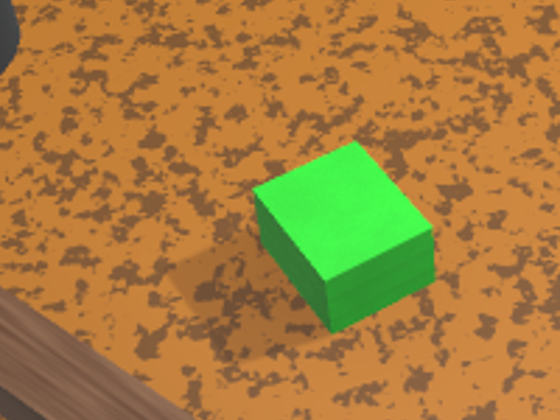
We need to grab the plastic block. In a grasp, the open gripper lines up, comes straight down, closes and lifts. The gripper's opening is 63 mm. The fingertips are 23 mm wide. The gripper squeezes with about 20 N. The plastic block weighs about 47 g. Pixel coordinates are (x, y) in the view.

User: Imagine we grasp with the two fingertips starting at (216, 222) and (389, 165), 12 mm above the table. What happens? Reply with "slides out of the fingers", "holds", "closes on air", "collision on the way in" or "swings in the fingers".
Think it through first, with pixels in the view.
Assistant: Way in: clear.
The fingers overlap it by 15 mm from their tips.
Width at the pads: 40 mm
Once gripped, the pads press on it about 5° from head-on.
Weight: about 47 g
Center of mass: (344, 235), 21 mm horizontally from the middle of where it's gripped
The pads can hold that.
Answer: holds
